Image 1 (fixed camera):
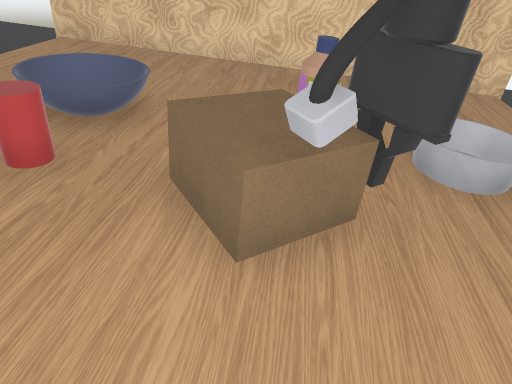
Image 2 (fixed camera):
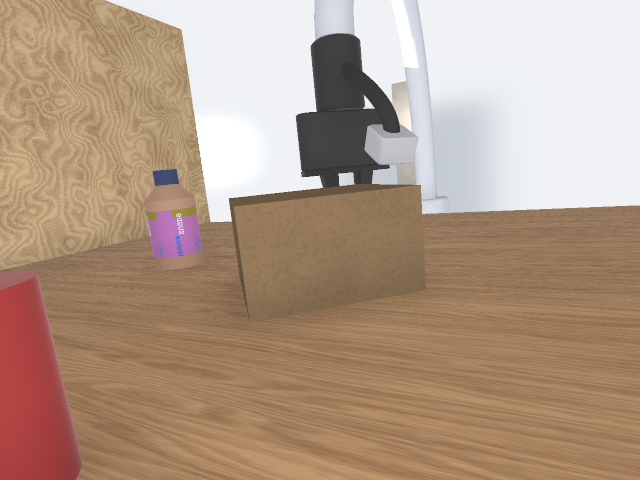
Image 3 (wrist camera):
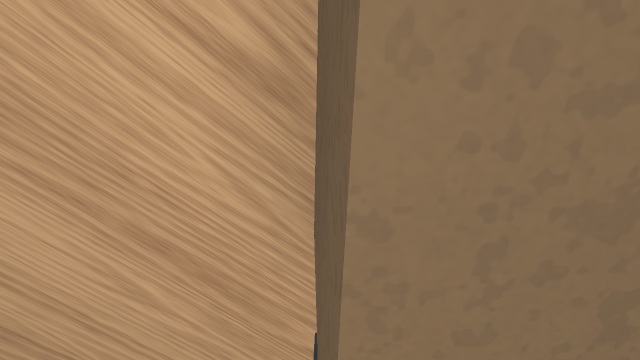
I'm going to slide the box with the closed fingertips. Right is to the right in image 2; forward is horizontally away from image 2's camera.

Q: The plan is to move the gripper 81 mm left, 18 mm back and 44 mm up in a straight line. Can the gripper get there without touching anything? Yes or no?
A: Yes
